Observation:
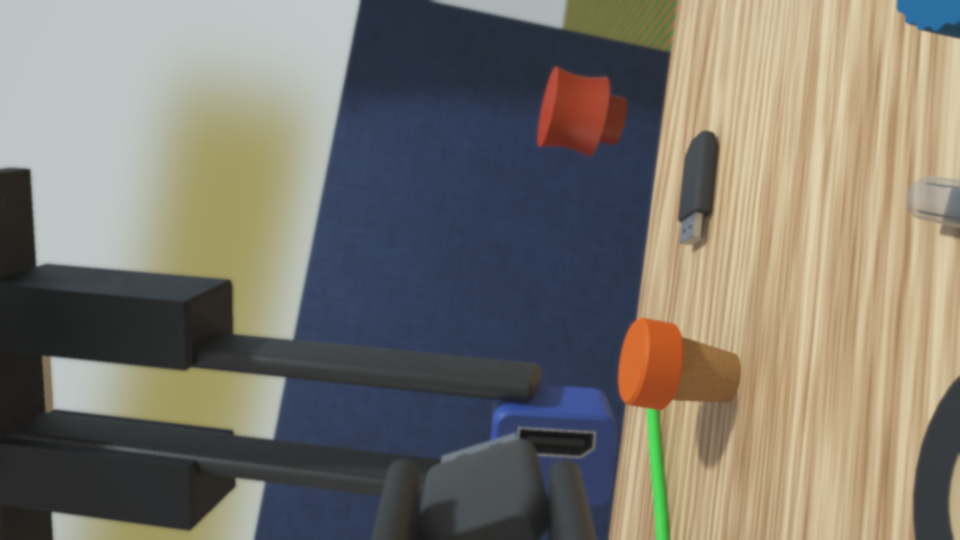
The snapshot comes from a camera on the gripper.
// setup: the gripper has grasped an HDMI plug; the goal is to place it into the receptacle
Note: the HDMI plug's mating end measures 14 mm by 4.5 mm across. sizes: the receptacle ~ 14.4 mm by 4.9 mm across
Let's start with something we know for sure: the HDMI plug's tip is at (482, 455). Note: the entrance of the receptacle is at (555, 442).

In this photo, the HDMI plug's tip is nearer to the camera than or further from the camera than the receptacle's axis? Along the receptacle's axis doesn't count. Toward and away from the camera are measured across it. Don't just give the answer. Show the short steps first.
Tip at (482, 455), receptacle at (555, 442)
Gap along the axis ≈ 11.0 mm
Pushed straight in, it lands at (482, 431)
Its miss has a component of 17.3 px nearer to the camera
Scale that way ≈ 4.84 px/mm
Offset = 17.3 / 4.84 = 3.6 mm
Final answer: nearer

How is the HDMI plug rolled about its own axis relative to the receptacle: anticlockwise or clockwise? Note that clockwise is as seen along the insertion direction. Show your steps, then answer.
Across its tip, its midline runs from (445, 467) to (518, 443)
Matched to the receptacle, that would run from (443, 453) to (520, 457)
So it's rolled about 22° anticlockwise
Final answer: anticlockwise

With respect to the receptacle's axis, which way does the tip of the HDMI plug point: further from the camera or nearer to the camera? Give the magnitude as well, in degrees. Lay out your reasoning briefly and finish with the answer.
Tip at (482, 455)
30 mm back along its center line: (484, 515)
If it were straight, that would be at (481, 537)
The difference has a component of 21.7 px nearer to the camera
At about 6.13 px/mm, that's 21.7 / 6.13 = 3.5 mm
Its tail end leans asin(3.5 / 30) = 7° that way, so its tip points further from the camera
Final answer: further, 7°

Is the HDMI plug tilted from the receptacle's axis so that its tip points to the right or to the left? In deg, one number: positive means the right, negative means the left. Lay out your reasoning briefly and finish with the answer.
Tip at (482, 455)
30 mm back along its center line: (484, 515)
If it were straight, that would be at (481, 537)
The difference has a component of 4.6 px to the right
At about 6.68 px/mm, that's 4.6 / 6.68 = 0.7 mm
Its tail end leans asin(0.7 / 30) = 1° that way, so its tip points to the left
Final answer: -1

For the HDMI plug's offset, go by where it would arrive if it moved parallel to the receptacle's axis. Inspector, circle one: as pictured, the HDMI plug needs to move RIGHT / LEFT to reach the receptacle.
Right

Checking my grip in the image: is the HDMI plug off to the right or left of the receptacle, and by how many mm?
Left, 13.9 mm
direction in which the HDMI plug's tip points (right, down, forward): [-0.01, -0.10, 1.00]
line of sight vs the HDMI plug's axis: 17°
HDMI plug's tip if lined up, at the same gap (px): (560, 467)
